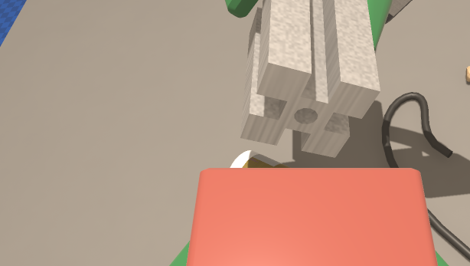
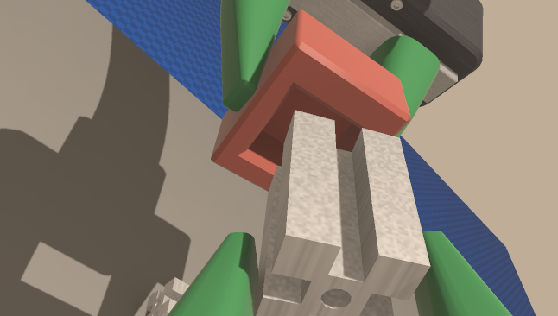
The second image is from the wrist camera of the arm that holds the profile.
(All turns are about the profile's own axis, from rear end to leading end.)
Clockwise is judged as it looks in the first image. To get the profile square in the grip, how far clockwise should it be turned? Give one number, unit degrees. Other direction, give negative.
17.6
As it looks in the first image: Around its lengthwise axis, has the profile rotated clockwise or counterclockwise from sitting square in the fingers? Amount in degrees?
Counterclockwise, 17.6 degrees
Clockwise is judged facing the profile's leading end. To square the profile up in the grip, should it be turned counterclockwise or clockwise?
Clockwise
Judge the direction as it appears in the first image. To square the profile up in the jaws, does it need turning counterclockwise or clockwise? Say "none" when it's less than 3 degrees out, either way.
Clockwise
